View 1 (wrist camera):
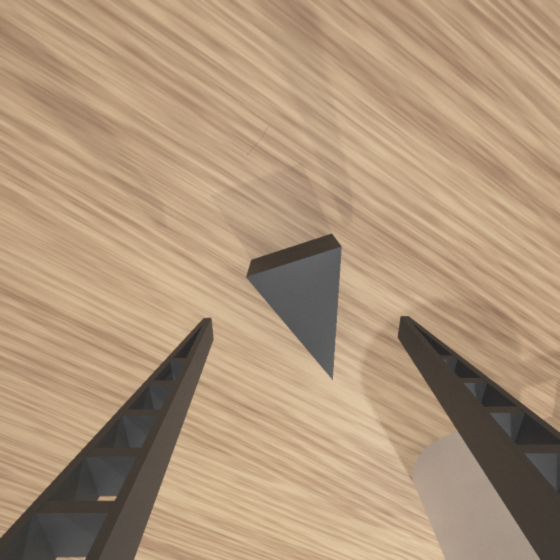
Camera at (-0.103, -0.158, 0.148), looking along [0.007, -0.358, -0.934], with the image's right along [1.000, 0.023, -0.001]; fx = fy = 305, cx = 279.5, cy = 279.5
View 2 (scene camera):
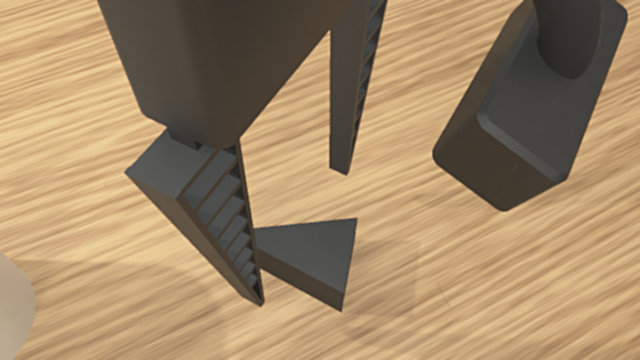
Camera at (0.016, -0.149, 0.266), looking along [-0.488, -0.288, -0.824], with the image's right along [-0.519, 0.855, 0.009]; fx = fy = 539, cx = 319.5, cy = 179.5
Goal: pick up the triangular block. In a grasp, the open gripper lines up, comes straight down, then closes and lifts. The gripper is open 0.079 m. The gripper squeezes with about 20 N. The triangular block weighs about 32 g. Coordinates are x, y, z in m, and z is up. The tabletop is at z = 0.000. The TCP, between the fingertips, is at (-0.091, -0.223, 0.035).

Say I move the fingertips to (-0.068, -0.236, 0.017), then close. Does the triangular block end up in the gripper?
Yes
